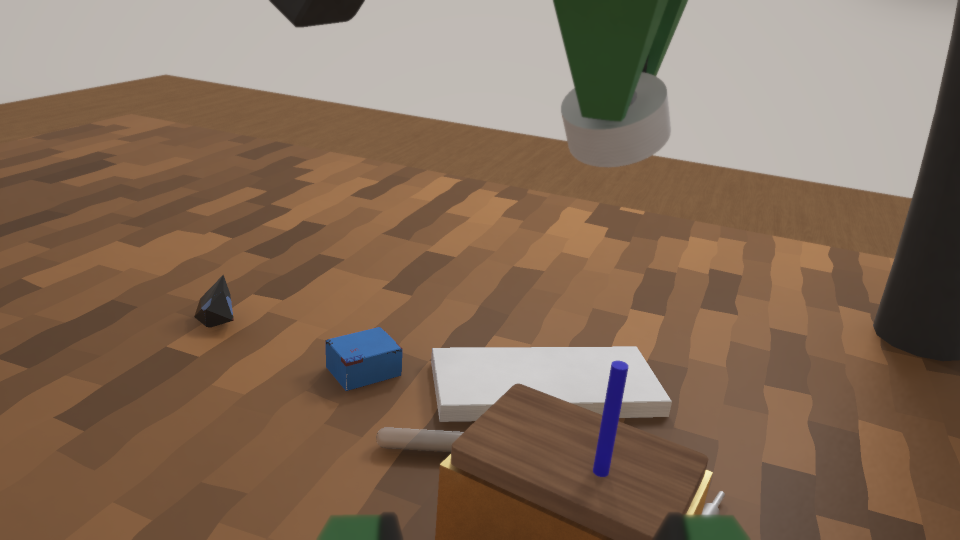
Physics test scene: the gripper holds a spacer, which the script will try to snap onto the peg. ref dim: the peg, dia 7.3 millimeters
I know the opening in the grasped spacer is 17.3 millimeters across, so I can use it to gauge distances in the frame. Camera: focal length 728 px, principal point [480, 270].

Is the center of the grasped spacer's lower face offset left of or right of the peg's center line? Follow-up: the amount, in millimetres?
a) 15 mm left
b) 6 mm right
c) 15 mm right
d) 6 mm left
a
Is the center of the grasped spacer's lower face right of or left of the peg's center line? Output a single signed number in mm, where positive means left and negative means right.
+15
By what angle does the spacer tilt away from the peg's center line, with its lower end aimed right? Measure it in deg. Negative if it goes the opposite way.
+14
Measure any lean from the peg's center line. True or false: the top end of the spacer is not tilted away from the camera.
True
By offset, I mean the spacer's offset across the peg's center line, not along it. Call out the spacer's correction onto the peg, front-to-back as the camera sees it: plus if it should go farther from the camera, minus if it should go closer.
-2 mm
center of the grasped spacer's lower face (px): [618, 136]
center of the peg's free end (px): [620, 365]
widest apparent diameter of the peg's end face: 17 px
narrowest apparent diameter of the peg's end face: 9 px
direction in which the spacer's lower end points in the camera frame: [0.26, 0.71, 0.66]
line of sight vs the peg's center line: 60 deg
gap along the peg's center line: 96 mm
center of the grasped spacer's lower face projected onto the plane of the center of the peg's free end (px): [584, 356]
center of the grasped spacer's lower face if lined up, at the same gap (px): [660, 143]
